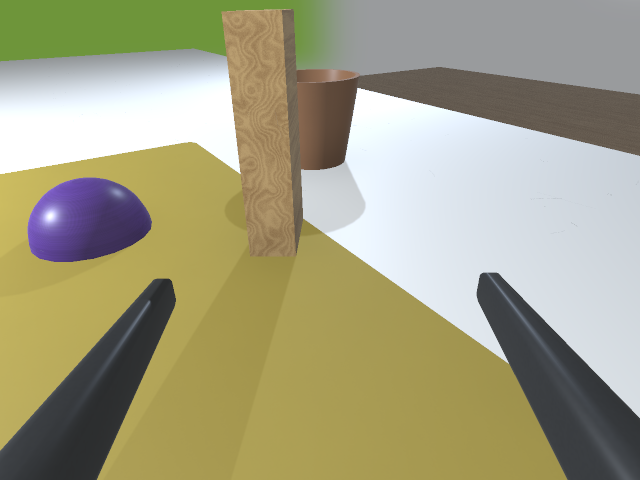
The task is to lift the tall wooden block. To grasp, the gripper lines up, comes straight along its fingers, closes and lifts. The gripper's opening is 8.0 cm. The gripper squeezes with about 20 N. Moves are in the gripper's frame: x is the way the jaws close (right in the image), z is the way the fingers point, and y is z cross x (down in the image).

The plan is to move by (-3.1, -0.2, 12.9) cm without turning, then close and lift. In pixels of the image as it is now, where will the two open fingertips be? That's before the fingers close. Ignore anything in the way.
(188, 145) and (340, 141)

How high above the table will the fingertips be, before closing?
6.6 cm

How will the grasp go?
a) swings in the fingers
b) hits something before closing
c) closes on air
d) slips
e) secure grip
e
